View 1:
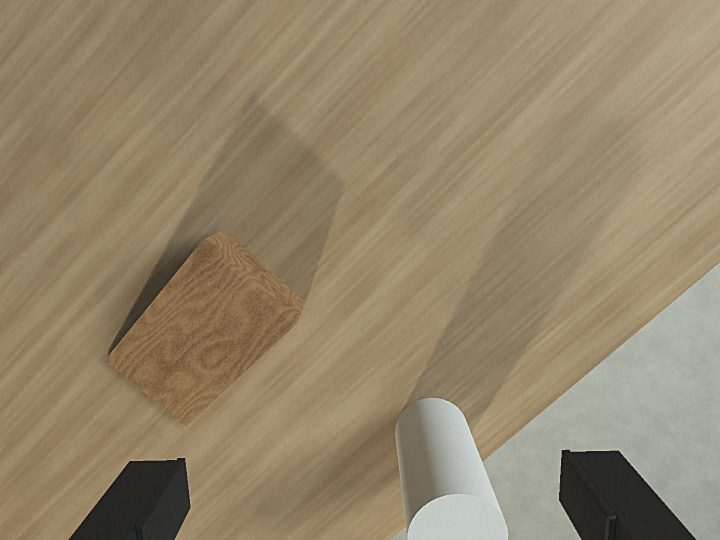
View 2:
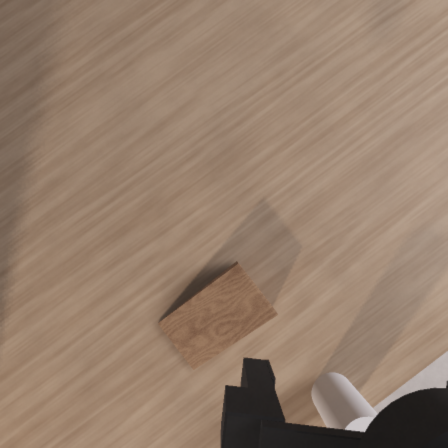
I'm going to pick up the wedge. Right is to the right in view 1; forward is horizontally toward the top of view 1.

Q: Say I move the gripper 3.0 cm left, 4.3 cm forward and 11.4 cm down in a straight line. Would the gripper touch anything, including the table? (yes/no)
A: yes
